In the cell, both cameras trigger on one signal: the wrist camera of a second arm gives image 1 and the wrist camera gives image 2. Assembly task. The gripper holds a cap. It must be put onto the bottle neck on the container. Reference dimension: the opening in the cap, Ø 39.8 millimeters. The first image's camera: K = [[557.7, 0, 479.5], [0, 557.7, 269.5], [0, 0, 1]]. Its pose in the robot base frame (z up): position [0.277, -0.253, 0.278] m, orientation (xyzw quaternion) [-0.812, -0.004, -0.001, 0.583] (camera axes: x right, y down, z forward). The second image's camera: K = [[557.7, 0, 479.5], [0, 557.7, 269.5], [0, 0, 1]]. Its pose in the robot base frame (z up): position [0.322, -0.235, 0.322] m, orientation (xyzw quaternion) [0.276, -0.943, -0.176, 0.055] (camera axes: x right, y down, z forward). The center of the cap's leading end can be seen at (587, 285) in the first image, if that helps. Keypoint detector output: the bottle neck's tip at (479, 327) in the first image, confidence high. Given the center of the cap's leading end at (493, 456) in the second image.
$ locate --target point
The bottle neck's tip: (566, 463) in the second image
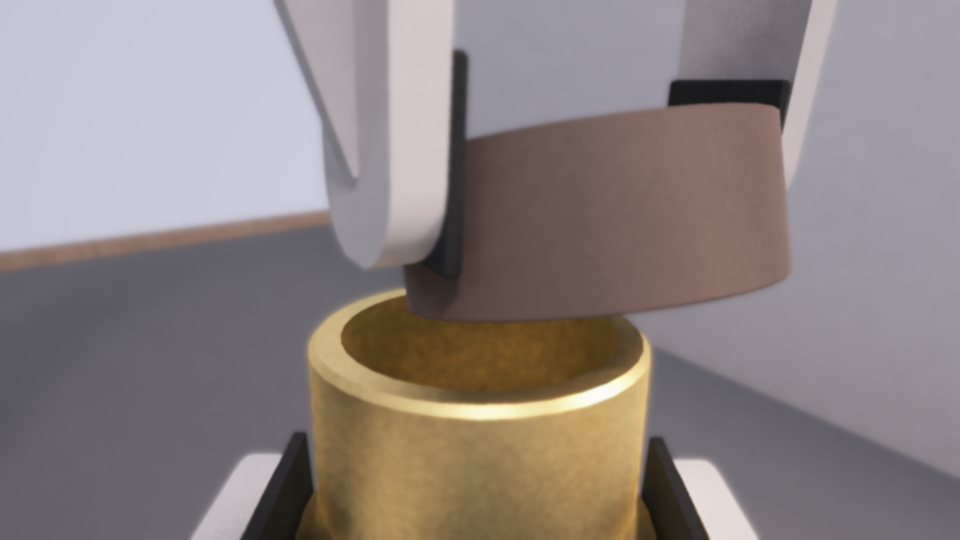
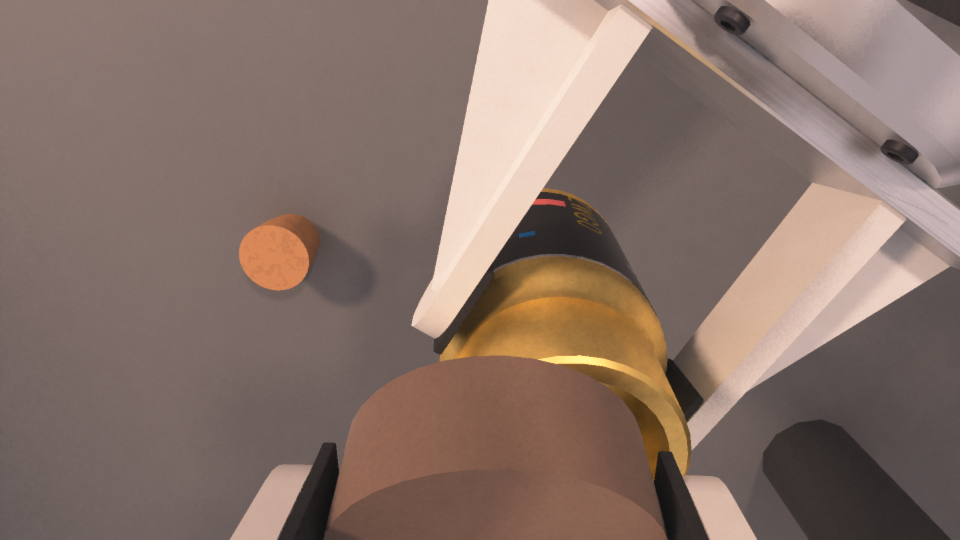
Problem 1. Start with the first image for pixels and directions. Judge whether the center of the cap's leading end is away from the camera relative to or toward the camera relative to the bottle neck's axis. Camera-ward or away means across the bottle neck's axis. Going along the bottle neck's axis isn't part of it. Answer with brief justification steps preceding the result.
The first image: leading end at (587, 285), bottle neck at (479, 327)
The second image: leading end at (493, 456), bottle neck at (566, 463)
Let g be the gap along the axis, d the offset away from the first image's camera, and s the offset to the right in the first image
s ≈ 12.6 mm
In the first image it looks 5.2 mm out along the axis: 0.93 g + 0.36 d - 0.04 s = 5.2
In the second image it looks -10.4 mm across the axis (right is positive): -0.75 d - 0.66 s = -10.4
Solving: g = 5.1 mm, d = 2.8 mm
Answer: Away

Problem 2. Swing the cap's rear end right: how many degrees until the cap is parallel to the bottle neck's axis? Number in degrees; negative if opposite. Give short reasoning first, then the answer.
Leading end at (587, 285)
10 mm back along its center line: (578, 201)
If it were straight, that would be at (593, 201)
The difference has a component of 13.6 px left
At about 8.71 px/mm, that's 13.6 / 8.71 = 1.6 mm
Its rear end leans asin(1.6 / 10) = 9° that way, so its leading end points right
Answer: 9

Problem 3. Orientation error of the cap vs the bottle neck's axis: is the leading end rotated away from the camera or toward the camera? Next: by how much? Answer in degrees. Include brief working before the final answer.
If it were straight, the cap would be seen about 74° from end-on
It's seen about 83° from end-on
Its rear end leans 83 - 74 = 9° away from the camera, so its leading end points toward the camera
Answer: 9° toward
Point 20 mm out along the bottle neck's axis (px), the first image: (481, 156)
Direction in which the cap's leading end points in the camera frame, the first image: [0.12, 0.99, 0.08]
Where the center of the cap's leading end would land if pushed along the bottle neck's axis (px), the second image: (494, 433)
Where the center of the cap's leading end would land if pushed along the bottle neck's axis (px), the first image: (585, 324)

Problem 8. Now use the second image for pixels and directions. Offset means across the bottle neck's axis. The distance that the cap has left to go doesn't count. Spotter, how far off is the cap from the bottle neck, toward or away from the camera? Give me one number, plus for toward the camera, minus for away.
+6.7 mm

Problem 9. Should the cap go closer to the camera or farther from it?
Farther
